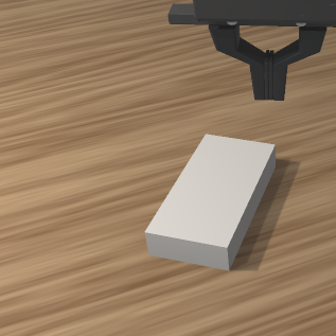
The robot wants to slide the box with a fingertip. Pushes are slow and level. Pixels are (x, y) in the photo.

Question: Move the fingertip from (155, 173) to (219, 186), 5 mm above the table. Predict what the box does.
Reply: It slides, and turns clockwise by about 25° (seen from above).
